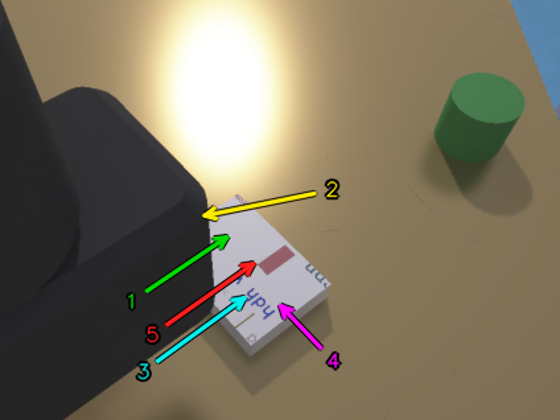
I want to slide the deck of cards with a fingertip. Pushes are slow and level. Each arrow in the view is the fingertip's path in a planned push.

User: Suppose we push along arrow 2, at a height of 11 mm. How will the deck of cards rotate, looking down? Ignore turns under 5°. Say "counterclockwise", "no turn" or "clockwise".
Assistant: counterclockwise
